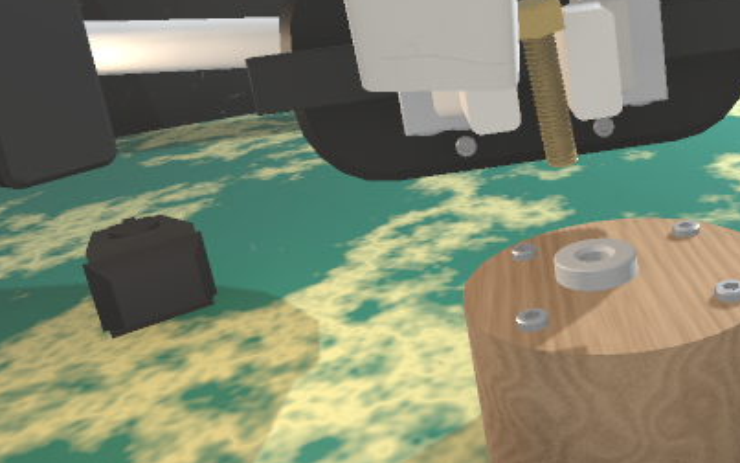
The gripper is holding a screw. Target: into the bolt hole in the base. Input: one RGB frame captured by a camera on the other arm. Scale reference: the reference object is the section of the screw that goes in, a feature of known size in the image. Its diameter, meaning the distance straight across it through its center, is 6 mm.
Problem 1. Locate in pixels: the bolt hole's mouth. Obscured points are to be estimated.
(594, 253)
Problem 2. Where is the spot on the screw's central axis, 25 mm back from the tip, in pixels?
(536, 29)
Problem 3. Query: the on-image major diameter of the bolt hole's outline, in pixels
32 px
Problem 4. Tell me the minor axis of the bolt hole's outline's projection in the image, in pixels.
12 px
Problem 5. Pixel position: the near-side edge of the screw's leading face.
(563, 167)
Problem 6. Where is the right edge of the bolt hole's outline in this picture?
(610, 251)
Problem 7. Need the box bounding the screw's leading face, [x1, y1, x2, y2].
[547, 155, 578, 168]
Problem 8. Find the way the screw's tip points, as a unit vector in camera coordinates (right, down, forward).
[0.19, 0.90, 0.38]
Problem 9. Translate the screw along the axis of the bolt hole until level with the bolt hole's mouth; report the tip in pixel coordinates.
(579, 299)
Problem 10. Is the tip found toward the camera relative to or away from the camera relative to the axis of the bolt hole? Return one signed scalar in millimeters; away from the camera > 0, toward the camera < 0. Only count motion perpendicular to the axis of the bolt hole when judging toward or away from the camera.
-22.4
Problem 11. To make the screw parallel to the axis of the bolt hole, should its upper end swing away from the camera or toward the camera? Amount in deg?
Away, 6.7°
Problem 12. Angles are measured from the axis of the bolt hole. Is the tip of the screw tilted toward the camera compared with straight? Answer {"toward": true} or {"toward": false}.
{"toward": false}
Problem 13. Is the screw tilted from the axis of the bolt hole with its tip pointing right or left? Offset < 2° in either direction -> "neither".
Right
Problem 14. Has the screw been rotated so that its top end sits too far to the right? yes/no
no
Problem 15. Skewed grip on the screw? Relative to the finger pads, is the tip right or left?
Right
